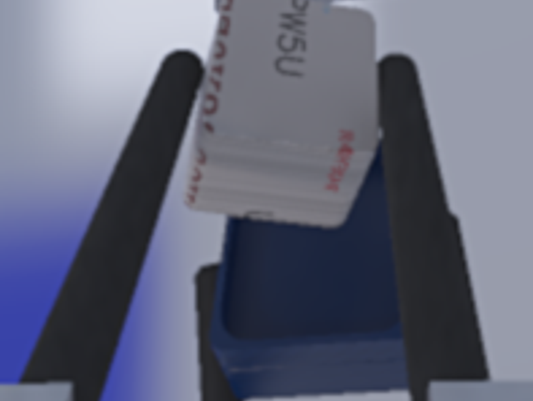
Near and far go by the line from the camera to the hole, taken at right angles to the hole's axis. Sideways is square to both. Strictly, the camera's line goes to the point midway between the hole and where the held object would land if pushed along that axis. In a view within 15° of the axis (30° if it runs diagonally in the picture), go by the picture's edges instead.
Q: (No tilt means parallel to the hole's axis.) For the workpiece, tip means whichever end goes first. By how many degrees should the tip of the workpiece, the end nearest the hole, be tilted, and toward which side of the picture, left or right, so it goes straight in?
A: 20.3° to the right
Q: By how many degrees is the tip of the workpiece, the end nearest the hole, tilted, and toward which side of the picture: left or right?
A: 20.3° to the left
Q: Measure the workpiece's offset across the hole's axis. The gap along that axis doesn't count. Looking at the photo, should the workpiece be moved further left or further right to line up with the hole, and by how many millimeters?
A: Further right, 4.0 mm
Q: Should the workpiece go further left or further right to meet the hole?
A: right
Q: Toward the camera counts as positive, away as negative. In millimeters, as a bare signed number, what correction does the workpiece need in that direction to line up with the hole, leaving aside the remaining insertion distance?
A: 11.4
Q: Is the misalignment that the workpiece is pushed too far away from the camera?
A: Yes
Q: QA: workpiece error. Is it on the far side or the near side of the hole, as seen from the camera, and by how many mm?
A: Far side, 11.4 mm
